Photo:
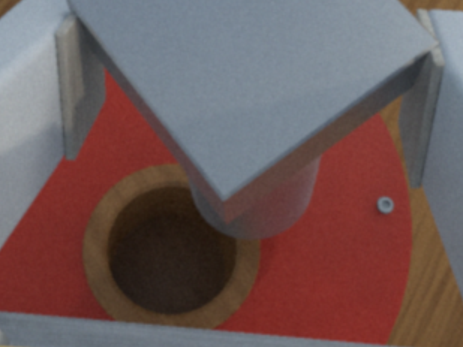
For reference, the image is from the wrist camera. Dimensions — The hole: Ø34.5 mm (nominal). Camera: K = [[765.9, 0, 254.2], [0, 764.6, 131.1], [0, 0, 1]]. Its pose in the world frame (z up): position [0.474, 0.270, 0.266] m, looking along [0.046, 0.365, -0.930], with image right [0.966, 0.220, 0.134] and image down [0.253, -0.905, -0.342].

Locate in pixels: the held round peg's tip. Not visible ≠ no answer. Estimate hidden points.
(252, 181)
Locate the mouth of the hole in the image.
(172, 247)
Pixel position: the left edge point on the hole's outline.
(106, 245)
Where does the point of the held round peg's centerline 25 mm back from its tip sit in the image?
(251, 149)
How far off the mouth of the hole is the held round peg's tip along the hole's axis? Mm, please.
Hard to tell from nearly end-on: about 8 to 29 mm. A side view would settle it.
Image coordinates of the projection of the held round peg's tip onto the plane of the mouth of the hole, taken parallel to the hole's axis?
(246, 193)
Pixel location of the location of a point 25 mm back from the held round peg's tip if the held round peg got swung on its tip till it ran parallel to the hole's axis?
(266, 151)
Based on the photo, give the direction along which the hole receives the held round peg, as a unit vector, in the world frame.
[0.00, 0.00, -1.00]
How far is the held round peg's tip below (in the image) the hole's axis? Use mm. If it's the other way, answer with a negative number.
-15.6
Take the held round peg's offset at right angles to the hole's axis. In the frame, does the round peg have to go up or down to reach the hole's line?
It has to go down in the frame.
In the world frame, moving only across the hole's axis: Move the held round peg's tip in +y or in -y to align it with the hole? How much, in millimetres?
19.5 mm -y
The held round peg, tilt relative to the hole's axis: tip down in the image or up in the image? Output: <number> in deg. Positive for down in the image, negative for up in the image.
1
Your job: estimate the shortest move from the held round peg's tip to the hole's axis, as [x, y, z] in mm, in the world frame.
[-15.7, -19.5, 0.0]
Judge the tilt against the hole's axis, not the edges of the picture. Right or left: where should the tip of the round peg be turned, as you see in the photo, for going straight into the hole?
left
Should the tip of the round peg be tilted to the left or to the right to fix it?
The tip should be tilted to the left.
